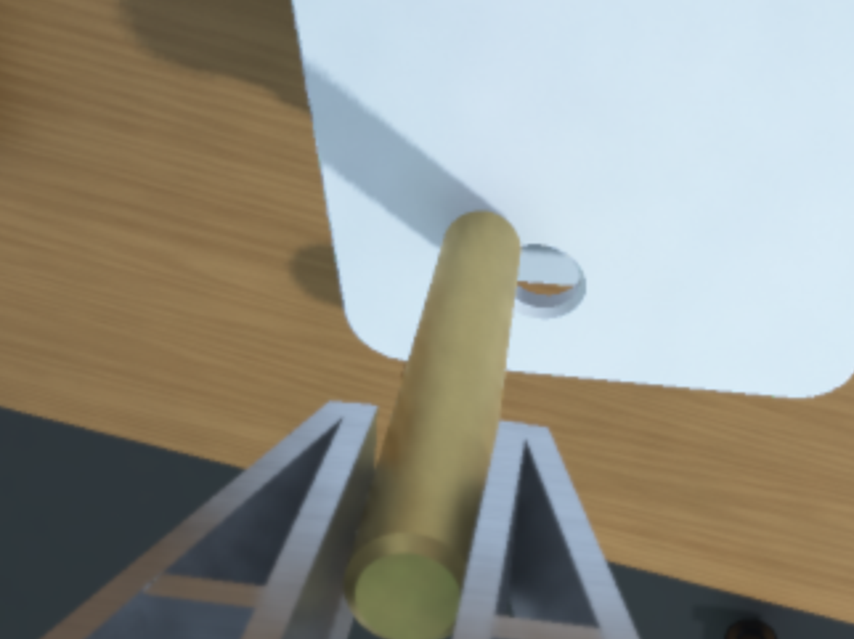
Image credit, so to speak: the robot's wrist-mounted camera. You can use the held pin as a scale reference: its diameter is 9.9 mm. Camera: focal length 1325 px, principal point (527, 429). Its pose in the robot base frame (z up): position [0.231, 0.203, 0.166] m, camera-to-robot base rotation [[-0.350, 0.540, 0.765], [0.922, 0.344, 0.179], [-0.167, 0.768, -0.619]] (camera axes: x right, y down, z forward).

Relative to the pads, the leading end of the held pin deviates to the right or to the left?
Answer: Left
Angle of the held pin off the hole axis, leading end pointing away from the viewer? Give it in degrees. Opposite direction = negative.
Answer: 20
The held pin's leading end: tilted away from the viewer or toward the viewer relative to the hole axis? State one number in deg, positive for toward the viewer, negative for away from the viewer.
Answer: -20
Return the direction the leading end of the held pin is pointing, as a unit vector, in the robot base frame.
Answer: [0.42, 0.04, -0.91]
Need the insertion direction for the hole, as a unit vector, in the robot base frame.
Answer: [0.08, 0.04, -1.00]
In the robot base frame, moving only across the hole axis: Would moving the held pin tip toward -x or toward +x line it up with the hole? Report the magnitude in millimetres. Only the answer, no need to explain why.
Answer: +x, 3.0 mm
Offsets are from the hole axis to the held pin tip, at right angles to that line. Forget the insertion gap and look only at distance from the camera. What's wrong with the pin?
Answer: Too close to the camera.
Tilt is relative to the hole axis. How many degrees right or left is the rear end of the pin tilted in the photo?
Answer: 3° right.
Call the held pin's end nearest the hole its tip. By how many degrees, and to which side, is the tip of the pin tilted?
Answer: 3° to the left
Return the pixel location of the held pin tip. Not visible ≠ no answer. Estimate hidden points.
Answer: (482, 246)
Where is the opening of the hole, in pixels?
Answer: (538, 281)
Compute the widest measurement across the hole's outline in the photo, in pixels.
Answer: 81 px
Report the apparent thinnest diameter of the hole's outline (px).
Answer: 62 px
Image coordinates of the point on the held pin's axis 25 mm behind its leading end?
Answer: (466, 321)
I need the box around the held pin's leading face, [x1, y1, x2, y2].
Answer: [451, 216, 513, 275]
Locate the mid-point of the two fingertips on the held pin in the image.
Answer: (433, 493)
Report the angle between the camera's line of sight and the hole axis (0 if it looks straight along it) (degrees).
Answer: 40°
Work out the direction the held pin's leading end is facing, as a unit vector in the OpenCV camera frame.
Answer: [0.04, -0.45, 0.89]
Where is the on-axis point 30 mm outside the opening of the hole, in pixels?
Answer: (494, 447)
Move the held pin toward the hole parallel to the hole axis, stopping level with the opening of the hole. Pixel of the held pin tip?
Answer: (484, 238)
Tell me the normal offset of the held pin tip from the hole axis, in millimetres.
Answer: 9.2 mm
